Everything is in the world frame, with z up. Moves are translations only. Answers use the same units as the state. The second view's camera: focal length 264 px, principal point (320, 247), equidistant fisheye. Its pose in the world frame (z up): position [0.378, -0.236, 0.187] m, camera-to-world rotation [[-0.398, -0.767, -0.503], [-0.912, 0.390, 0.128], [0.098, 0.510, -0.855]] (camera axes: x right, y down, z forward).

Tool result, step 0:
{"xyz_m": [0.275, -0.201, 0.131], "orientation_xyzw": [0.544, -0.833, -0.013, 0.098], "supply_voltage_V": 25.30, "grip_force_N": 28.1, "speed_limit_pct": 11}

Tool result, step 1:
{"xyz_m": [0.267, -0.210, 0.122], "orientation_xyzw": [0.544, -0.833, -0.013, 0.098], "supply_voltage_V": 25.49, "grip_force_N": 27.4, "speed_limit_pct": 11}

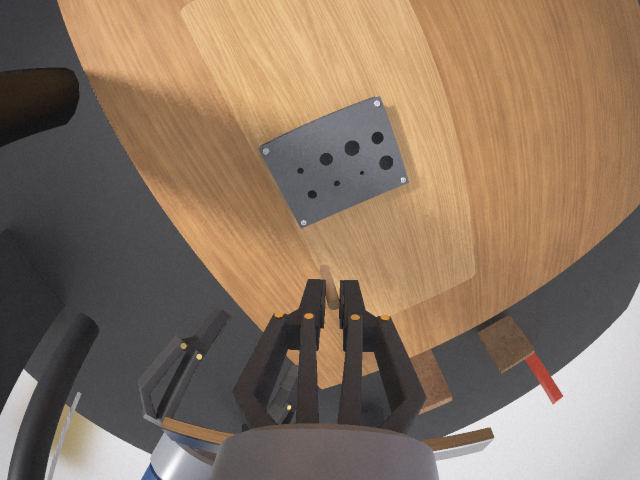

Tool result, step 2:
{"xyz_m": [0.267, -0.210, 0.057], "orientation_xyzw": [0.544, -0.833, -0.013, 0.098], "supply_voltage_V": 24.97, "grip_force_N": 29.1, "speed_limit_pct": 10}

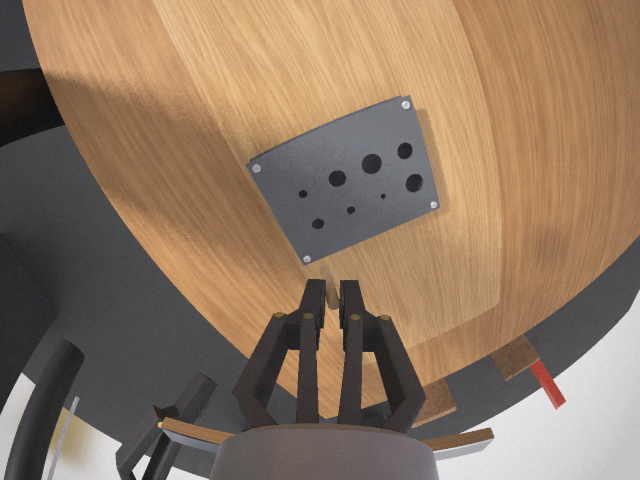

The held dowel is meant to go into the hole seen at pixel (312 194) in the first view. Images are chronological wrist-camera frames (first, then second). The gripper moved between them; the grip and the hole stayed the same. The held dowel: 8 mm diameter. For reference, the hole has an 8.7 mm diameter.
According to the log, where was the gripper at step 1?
[0.267, -0.210, 0.122]
